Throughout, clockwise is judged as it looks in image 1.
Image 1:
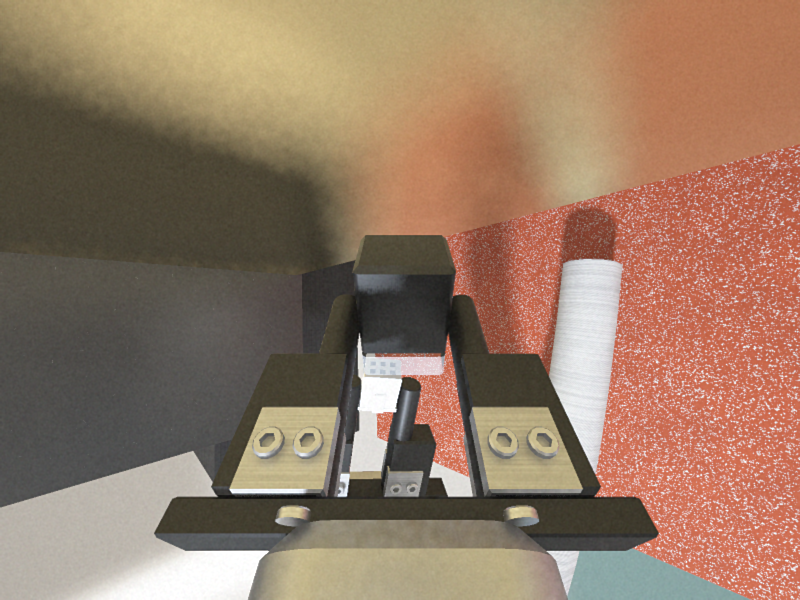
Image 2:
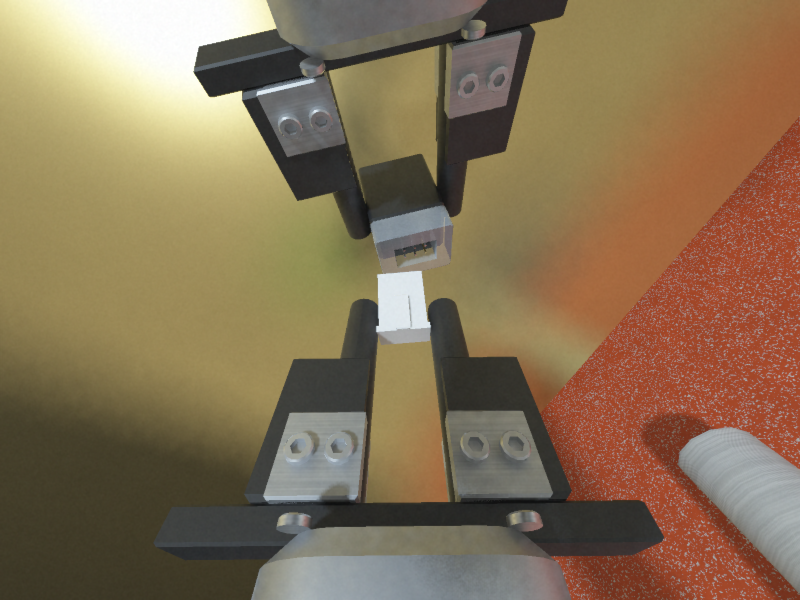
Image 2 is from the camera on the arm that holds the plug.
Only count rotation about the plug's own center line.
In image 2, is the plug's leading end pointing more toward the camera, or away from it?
away
